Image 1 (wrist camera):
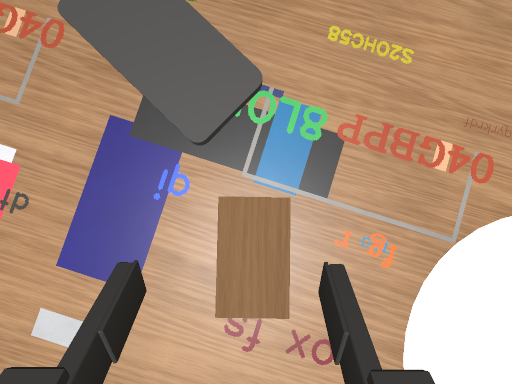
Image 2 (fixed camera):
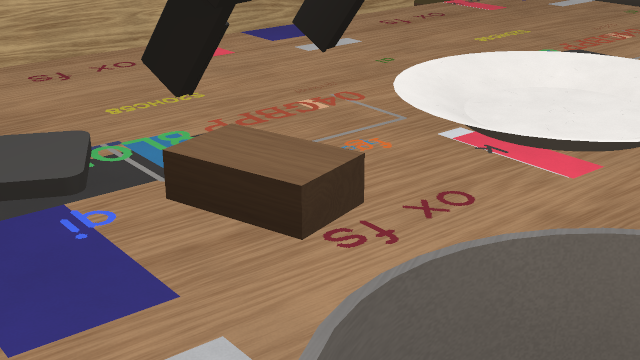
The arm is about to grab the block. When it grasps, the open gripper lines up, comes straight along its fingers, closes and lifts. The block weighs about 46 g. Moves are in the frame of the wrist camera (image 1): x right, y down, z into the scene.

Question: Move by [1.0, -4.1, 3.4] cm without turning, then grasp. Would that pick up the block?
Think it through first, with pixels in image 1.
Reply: Open fingertips: [183, 187] and [323, 188]
Their height above the table: 3.5 cm
Way in: clear.
Between the pads: nothing. They close 1.1 cm to the side of it.
Answer: No.
